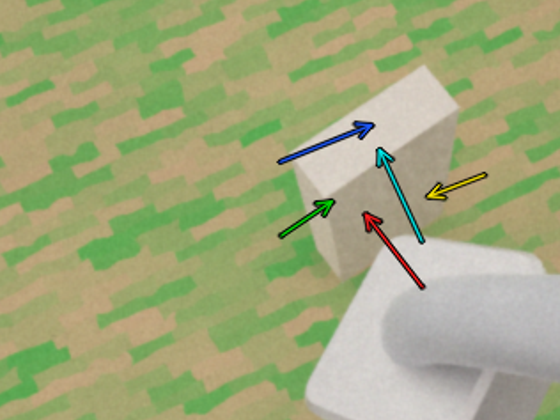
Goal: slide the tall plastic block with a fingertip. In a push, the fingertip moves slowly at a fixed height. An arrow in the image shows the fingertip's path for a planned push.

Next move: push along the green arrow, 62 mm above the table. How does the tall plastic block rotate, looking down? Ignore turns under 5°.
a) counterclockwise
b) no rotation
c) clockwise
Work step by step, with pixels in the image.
The push goes from [281, 235] to [331, 201].
In the image, it goes mostly right.
The center of mass is at [377, 188]. Projected to the push's height, it's at [377, 171].
The push's line passes through the center of mass.
Pushing right, through the center of mass, slides it with almost no turn.
Answer: b
